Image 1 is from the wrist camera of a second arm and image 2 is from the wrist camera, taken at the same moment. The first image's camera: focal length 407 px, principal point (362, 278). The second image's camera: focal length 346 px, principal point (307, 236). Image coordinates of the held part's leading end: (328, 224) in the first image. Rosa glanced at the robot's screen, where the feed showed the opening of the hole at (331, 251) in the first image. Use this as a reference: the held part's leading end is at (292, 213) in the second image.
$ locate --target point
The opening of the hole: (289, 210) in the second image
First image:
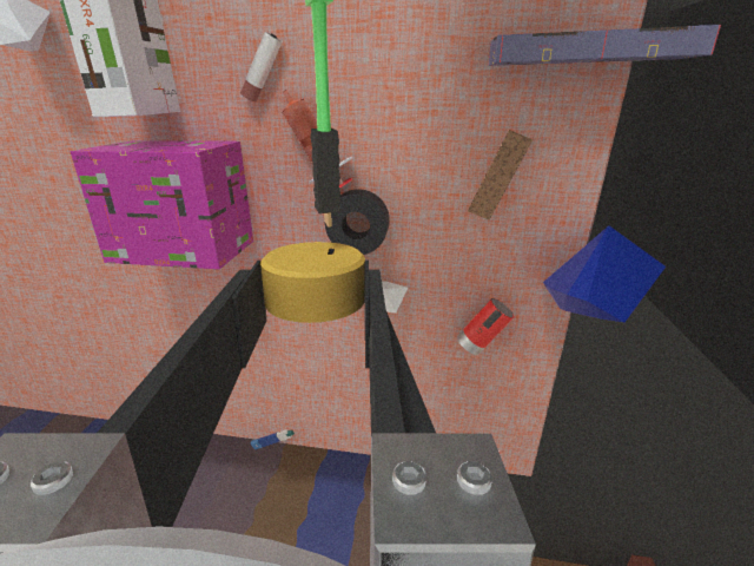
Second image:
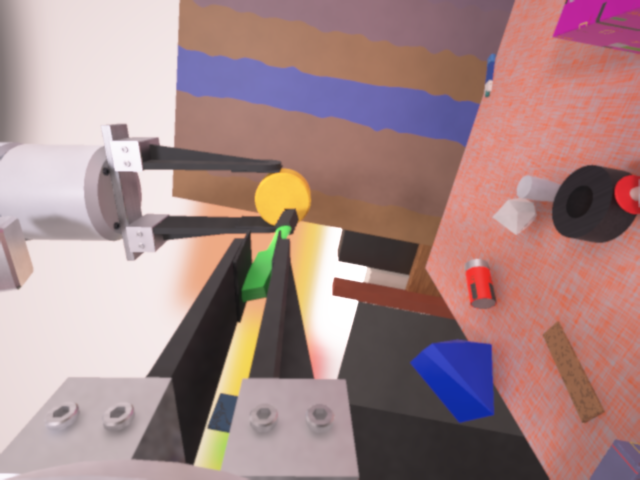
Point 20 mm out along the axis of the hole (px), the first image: (329, 192)
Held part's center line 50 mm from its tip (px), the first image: (321, 54)
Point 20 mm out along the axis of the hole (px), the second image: (288, 220)
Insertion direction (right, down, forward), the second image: [0.00, -0.36, 0.93]
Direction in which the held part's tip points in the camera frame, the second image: [0.10, -0.35, 0.93]
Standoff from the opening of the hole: 9 mm
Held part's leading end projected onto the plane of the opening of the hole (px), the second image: (292, 208)
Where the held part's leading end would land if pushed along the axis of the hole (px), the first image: (329, 250)

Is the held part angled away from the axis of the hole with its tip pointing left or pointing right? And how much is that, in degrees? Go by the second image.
Right, 5°

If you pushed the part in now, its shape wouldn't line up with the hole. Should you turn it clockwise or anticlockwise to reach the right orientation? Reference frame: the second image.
Turn it clockwise.

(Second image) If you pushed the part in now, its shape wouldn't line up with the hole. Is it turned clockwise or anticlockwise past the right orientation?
It's turned anticlockwise past it.

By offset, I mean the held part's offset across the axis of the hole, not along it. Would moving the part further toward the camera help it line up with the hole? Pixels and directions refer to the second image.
No

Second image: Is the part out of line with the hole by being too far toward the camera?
Yes
